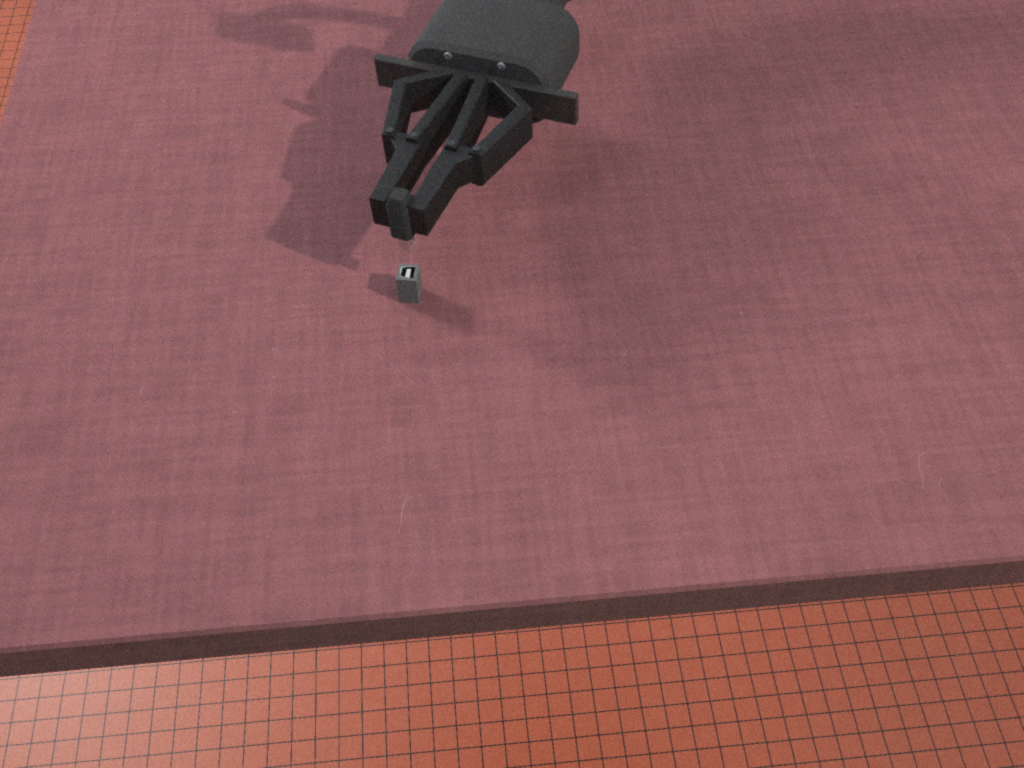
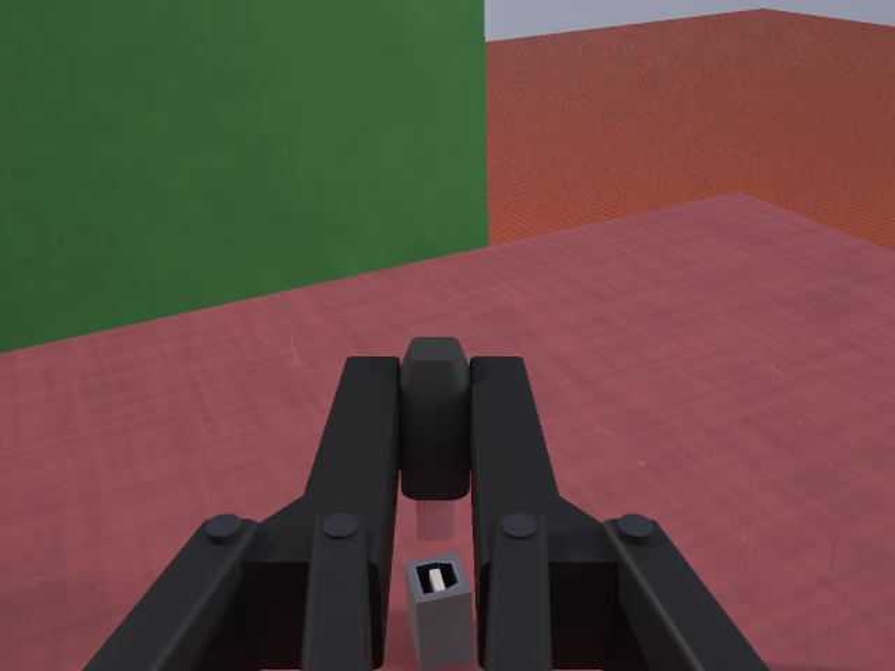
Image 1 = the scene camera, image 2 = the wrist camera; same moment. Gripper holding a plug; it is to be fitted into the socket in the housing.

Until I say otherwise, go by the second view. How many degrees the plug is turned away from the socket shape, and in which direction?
13.6° clockwise

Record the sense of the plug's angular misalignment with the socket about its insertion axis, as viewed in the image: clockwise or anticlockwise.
clockwise

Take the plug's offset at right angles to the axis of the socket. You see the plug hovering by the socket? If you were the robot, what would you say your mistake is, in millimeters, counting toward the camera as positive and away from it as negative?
+4.1 mm
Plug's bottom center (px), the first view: (407, 246)
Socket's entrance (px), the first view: (407, 272)
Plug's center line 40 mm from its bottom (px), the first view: (398, 194)
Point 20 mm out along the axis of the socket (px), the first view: (405, 247)
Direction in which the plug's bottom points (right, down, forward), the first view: [0.04, 0.60, 0.80]
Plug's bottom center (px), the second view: (435, 528)
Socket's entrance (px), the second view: (437, 576)
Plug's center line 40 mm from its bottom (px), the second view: (434, 351)
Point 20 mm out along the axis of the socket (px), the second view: (432, 502)
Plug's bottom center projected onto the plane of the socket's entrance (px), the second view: (439, 590)
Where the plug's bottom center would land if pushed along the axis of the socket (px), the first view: (409, 267)

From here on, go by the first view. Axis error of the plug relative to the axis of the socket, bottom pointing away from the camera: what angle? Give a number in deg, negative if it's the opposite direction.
-0.4
